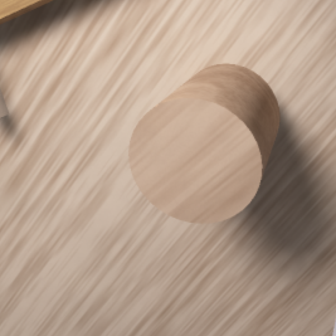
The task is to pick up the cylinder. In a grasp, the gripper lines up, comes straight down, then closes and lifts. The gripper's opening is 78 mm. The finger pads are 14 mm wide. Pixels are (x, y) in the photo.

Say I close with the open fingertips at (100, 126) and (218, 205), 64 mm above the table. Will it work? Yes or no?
No
